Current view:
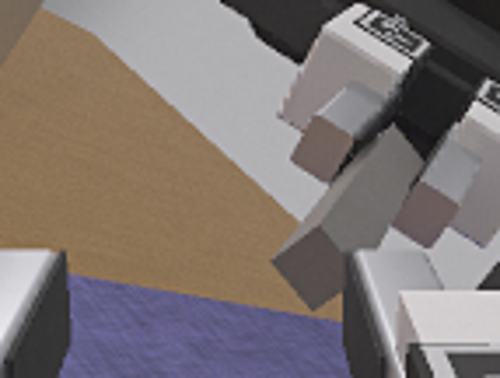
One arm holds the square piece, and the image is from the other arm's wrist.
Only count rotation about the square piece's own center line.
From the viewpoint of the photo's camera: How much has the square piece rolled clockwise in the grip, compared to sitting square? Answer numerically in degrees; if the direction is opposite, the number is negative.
19.2
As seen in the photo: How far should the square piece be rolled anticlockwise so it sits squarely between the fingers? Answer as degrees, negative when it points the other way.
19.2
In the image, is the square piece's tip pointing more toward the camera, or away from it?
toward
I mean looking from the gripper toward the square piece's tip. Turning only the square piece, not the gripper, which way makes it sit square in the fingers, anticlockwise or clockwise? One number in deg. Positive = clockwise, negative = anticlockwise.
19.2
